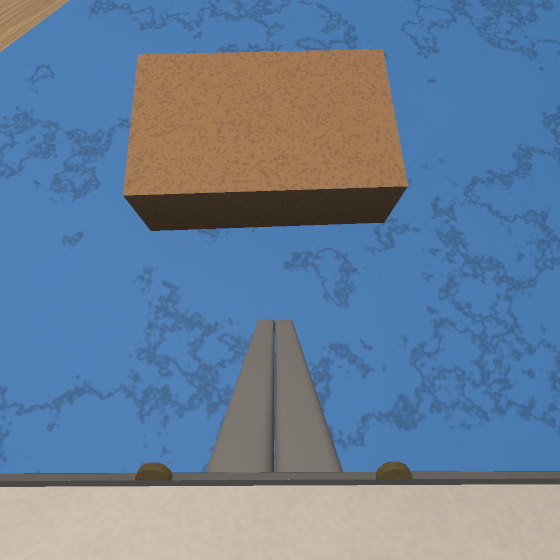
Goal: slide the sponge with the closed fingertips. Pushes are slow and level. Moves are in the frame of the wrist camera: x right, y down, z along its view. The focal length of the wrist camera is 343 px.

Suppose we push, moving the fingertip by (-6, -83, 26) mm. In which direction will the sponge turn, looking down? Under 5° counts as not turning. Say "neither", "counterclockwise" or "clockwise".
neither

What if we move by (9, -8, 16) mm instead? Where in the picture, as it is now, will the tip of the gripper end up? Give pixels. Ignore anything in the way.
(297, 310)

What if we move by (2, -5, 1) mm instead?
(282, 322)

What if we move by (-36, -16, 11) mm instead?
(179, 290)

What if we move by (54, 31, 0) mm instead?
(430, 426)

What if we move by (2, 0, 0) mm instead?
(281, 337)
